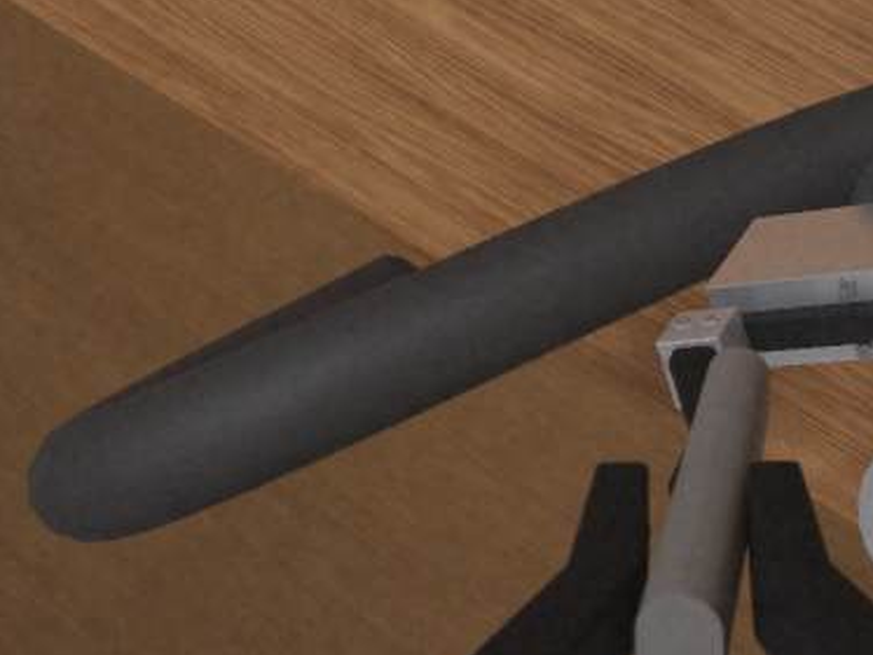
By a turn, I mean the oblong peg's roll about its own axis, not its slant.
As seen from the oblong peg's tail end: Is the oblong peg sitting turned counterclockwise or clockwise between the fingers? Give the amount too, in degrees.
0°

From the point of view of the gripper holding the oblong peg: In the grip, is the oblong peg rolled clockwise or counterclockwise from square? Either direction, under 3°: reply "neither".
neither
